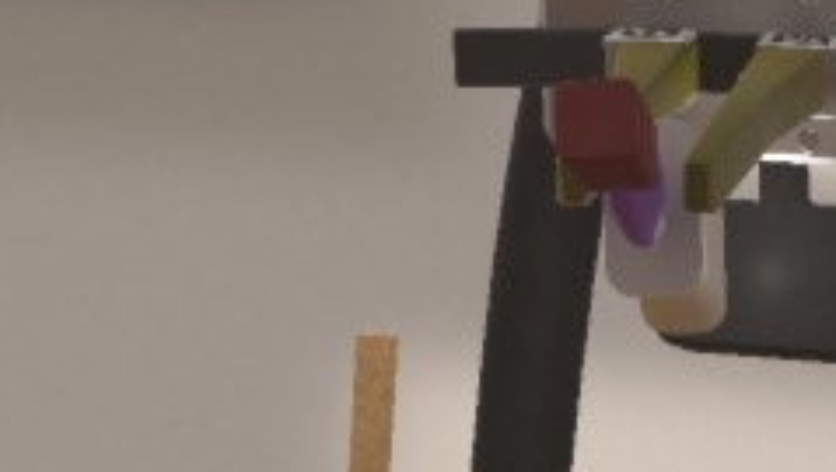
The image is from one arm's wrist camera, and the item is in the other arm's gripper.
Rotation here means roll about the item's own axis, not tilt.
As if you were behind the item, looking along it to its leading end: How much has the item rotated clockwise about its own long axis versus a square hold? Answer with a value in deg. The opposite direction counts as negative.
6
